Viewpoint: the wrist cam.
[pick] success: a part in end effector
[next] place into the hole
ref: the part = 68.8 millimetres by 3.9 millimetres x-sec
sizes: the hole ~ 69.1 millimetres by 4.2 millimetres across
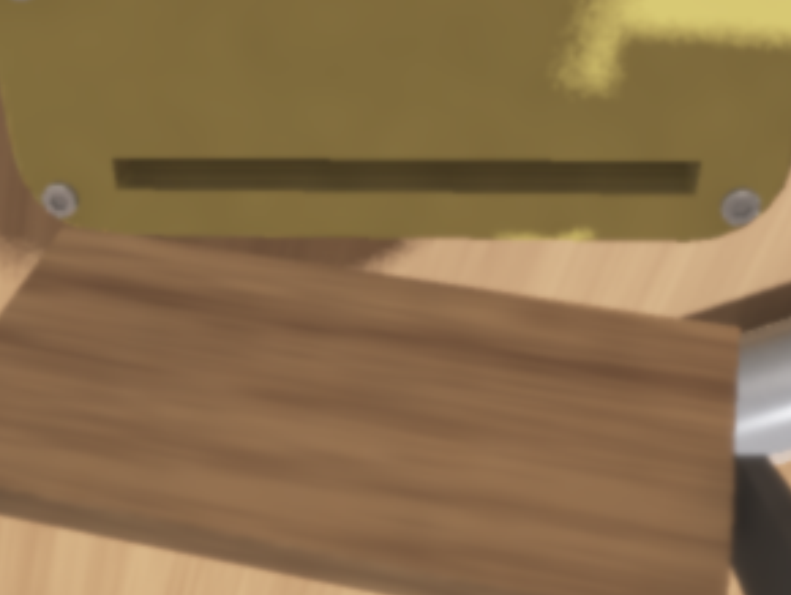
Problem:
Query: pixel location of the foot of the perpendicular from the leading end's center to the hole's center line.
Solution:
(383, 287)
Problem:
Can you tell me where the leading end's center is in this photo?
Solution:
(383, 287)
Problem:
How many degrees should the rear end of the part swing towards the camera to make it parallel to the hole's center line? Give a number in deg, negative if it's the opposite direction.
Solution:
9
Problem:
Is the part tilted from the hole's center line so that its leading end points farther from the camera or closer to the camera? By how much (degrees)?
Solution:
9° closer
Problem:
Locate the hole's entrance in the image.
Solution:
(398, 176)
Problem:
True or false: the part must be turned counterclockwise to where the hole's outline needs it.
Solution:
True
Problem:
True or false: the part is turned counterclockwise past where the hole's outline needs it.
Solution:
False
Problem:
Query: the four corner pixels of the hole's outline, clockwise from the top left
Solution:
(111, 157), (701, 161), (696, 195), (116, 190)
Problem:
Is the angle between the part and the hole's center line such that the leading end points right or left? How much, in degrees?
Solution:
8° right
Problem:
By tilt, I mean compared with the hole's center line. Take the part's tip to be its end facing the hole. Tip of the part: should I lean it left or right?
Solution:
Left.
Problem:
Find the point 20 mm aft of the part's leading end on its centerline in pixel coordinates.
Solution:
(330, 422)
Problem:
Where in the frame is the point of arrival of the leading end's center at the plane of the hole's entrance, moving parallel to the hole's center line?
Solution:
(398, 176)
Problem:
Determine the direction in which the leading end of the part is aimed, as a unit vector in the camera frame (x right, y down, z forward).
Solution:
[0.26, -0.67, 0.69]
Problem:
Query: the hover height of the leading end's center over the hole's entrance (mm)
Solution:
26.4
